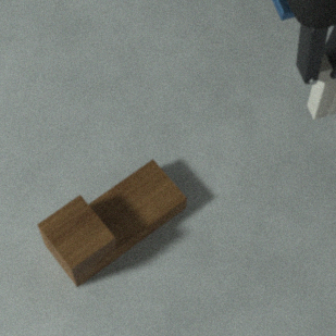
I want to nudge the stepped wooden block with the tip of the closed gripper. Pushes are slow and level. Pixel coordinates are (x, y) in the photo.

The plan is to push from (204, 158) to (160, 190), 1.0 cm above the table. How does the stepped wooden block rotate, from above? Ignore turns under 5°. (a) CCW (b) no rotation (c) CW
b
